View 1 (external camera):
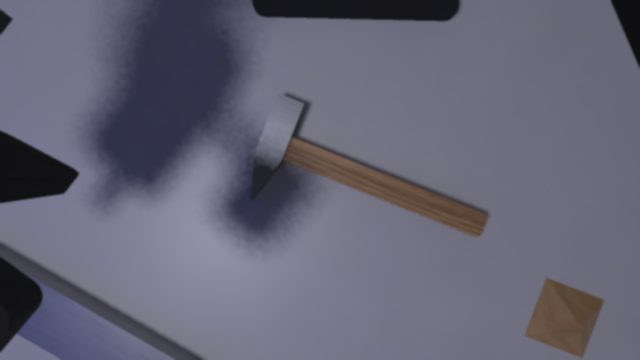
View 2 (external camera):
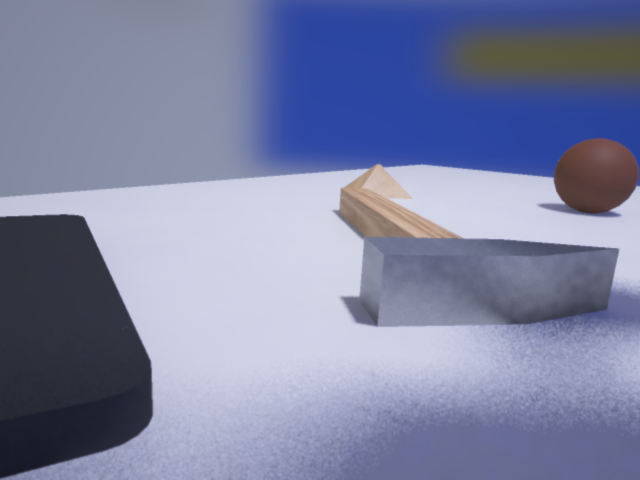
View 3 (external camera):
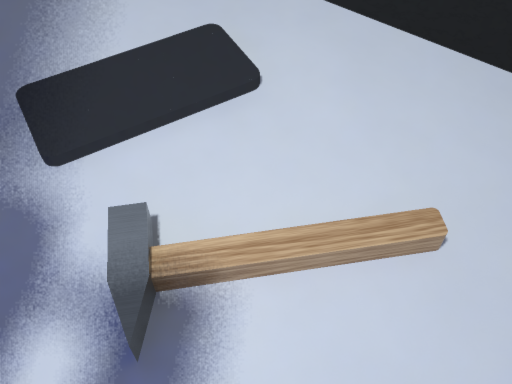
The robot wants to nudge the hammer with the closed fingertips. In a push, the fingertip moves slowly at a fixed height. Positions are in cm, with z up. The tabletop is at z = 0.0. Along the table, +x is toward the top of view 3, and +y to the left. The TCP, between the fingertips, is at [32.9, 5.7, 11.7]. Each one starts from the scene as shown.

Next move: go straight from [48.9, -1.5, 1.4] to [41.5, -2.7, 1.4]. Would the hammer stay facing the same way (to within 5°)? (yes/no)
yes

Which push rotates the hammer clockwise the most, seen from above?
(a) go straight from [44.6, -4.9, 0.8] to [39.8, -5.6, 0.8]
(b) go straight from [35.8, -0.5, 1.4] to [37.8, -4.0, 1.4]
(a)

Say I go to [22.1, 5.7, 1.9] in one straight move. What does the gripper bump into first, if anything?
The steel bar

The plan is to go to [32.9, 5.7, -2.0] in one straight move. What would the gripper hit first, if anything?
The table

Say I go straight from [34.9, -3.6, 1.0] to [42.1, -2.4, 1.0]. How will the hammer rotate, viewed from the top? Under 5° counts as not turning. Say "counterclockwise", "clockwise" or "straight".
straight

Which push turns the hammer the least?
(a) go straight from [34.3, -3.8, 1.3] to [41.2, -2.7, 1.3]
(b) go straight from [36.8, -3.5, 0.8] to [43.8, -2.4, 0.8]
(a)

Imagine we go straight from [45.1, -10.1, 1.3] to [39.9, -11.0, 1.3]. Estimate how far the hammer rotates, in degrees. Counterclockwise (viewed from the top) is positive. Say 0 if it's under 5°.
-24

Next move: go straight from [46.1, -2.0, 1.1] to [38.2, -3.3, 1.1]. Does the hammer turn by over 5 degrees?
No

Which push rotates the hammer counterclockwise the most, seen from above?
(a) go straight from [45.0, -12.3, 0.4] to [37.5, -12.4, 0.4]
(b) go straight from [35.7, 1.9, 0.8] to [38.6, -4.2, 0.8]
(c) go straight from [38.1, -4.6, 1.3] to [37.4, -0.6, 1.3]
(b)

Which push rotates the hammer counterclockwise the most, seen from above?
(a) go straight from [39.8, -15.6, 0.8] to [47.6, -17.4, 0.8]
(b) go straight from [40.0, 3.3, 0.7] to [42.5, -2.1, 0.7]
(a)
